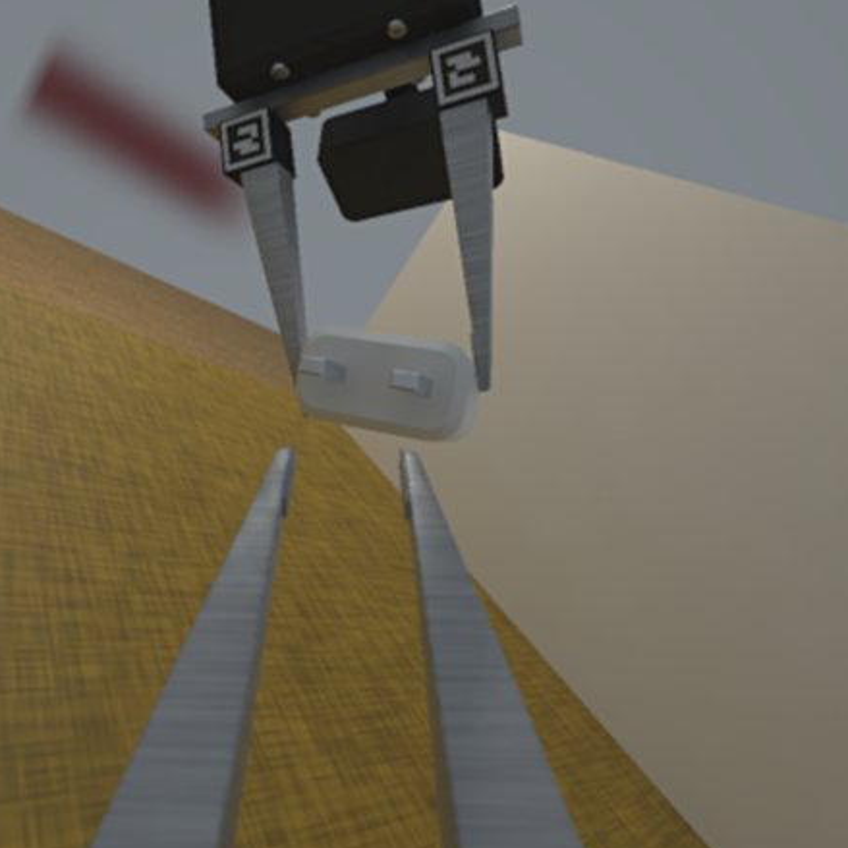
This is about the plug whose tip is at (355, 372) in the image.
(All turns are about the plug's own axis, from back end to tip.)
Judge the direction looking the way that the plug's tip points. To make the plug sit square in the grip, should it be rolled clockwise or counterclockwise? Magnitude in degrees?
18° clockwise

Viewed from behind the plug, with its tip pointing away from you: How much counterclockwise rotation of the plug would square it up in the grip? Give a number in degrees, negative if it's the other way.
-18

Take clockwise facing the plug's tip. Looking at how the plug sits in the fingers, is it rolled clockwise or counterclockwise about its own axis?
clockwise

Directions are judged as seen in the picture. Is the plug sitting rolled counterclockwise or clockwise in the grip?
clockwise
